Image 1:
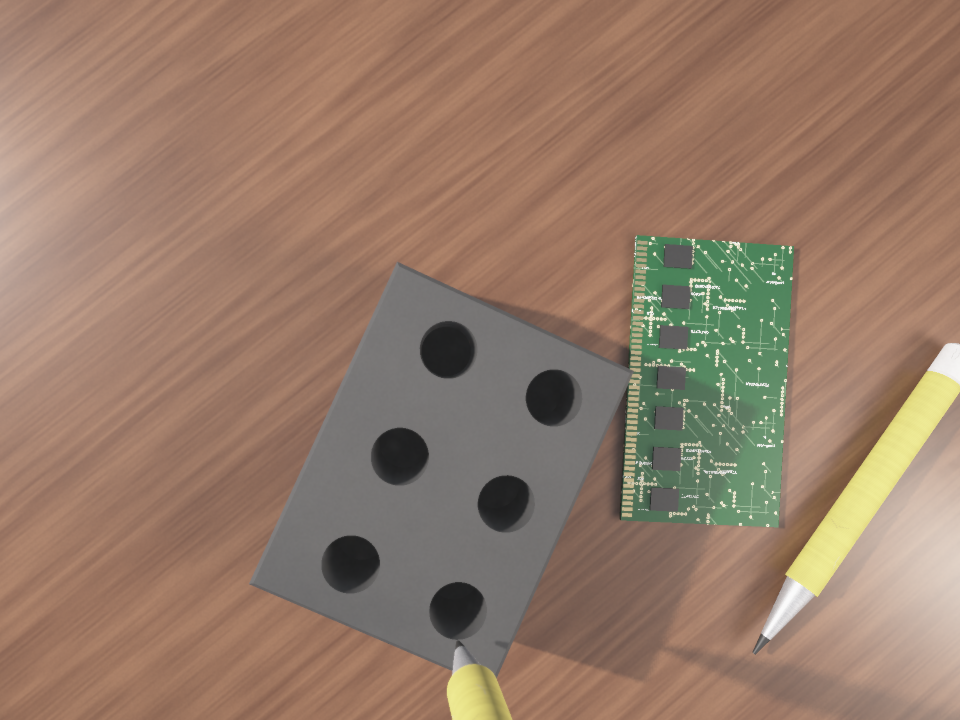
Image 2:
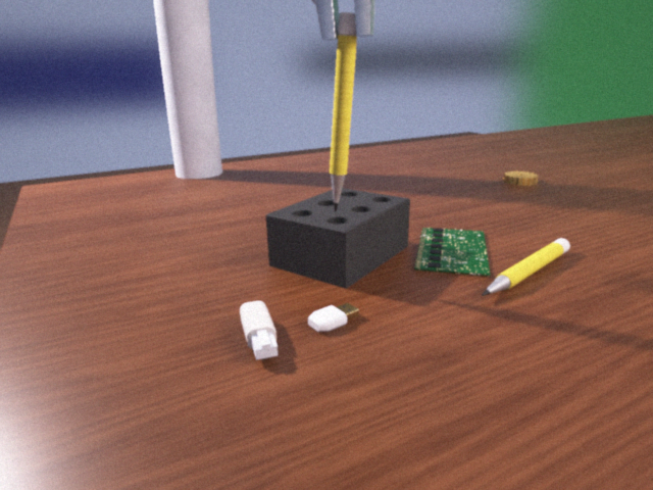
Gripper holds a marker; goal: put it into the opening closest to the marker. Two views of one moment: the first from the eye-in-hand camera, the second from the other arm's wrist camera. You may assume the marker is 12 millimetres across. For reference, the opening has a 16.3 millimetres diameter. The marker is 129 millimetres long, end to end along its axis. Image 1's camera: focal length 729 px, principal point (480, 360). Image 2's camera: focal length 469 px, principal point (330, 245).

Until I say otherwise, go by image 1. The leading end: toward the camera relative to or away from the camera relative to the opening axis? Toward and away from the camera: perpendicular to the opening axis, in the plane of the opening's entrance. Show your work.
Image 1: leading end at (458, 642), opening at (458, 610)
Image 2: leading end at (335, 211), opening at (337, 220)
Let g be the gap along the axis, d the offset away from image 1's camera, and s the offset to the right in image 1
s ≈ -0.9 mm
In image 1 it looks 8.0 mm out along the axis: 0.33 g + 0.95 d + 0.01 s = 8.0
In image 2 it looks 6.3 mm out along the axis: 0.95 g - 0.31 d - 0.02 s = 6.3
Solving: g = 8.4 mm, d = 5.5 mm
Answer: Away

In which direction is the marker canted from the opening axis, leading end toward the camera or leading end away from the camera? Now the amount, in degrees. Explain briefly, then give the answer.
If it were straight, the marker would be seen about 21° from end-on
It's seen about 22° from end-on
Its tail end leans 22 - 21 = 1° away from the camera, so its leading end points toward the camera
Answer: Toward, 1 degree

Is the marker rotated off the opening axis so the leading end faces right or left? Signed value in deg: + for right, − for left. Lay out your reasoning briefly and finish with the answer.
Leading end at (458, 642)
30 mm back along its center line: (473, 693)
If it were straight, that would be at (463, 692)
The difference has a component of 10.5 px right
At about 4.37 px/mm, that's 10.5 / 4.37 = 2.4 mm
Its tail end leans asin(2.4 / 30) = 5° that way, so its leading end points left
Answer: -5

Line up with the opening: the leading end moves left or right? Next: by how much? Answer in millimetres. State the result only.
Right, 0.9 mm
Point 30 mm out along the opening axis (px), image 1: (462, 653)
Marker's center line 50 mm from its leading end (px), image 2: (340, 141)
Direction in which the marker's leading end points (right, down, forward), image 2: [-0.06, 0.92, 0.38]
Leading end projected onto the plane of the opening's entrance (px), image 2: (335, 222)
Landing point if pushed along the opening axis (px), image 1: (457, 631)

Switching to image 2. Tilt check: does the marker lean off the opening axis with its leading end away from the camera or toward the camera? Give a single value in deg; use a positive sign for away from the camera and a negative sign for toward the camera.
1
